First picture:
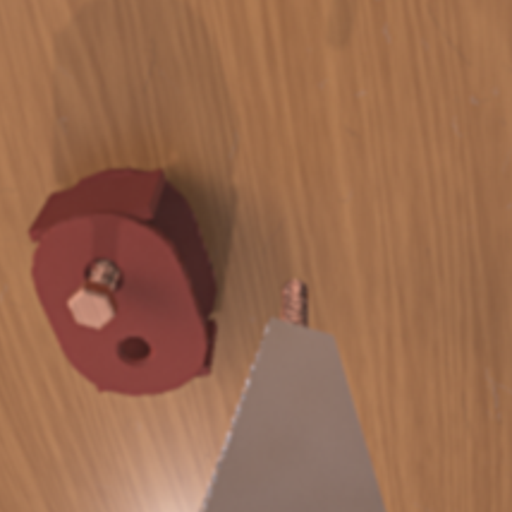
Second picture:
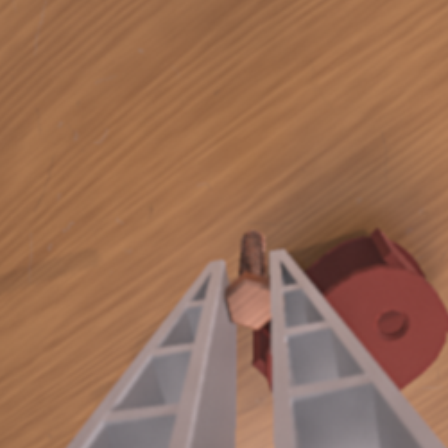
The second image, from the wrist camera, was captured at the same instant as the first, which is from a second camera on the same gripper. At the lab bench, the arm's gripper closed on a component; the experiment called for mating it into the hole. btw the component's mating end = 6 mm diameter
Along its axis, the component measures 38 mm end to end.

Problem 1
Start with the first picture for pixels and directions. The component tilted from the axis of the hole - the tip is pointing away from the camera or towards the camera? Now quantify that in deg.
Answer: 0.0 deg
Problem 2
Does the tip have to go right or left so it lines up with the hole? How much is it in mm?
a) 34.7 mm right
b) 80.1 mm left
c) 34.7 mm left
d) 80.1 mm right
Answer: c
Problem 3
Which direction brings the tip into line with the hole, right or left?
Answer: left
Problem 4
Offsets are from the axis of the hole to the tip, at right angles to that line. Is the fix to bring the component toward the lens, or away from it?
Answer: Away from the lens, 27.2 mm.
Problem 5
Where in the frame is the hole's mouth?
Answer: (135, 351)
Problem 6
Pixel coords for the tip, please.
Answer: (295, 289)
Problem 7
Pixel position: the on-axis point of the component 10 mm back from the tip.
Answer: (295, 314)
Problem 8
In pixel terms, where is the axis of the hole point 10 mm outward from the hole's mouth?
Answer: (128, 376)
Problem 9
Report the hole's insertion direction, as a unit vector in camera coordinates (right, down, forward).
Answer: [0.03, -0.32, 0.95]
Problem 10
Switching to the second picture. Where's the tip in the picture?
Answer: (253, 241)
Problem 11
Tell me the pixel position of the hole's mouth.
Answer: (391, 324)
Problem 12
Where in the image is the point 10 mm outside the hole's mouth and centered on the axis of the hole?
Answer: (399, 342)
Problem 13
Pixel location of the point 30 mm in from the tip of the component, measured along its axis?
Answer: (251, 290)
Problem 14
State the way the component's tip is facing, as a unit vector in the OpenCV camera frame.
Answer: [0.01, -0.25, 0.97]
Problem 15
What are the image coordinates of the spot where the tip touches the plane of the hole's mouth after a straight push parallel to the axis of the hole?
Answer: (253, 237)
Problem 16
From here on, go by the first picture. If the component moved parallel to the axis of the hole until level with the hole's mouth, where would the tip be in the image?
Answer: (295, 283)
